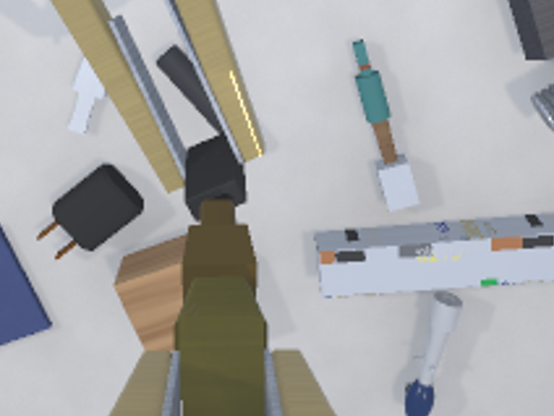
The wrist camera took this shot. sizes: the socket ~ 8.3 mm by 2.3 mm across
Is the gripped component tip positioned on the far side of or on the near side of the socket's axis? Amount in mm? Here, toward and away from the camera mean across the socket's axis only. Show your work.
Tip at [217, 202], socket at [215, 202]
Gap along the axis ≈ 3.0 mm
Pushed straight in, it lands at [217, 195]
Its miss has a component of 7.0 px to the near side
Scale that way ≈ 3.96 px/mm
Offset = 7.0 / 3.96 = 1.8 mm
Final answer: Near side, 1.8 mm

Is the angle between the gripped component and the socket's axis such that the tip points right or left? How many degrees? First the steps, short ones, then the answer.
Tip at [217, 202]
50 mm back along its center line: [222, 386]
If it were straight, that would be at [218, 379]
The difference has a component of 3.3 px right
At about 6.45 px/mm, that's 3.3 / 6.45 = 0.5 mm
Its back end leans asin(0.5 / 50) = 1° that way, so its tip points left
Final answer: Left, 1°

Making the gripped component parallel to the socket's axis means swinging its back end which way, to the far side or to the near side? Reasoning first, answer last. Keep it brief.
If it were straight, the gripped component would be seen about 33° from end-on
It's seen about 34° from end-on
Its back end leans 34 - 33 = 1° to the far side, so its tip points to the near side
Final answer: Near side

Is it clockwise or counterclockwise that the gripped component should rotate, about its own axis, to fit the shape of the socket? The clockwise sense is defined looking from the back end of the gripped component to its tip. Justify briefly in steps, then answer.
Across its tip, its midline runs from [199, 203] to [234, 202]
Matched to the socket, that would run from [201, 208] to [232, 196]
So it's rolled about 24° clockwise
Final answer: Counterclockwise
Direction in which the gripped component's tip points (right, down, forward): [-0.03, -0.43, 0.90]
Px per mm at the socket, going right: 4.6
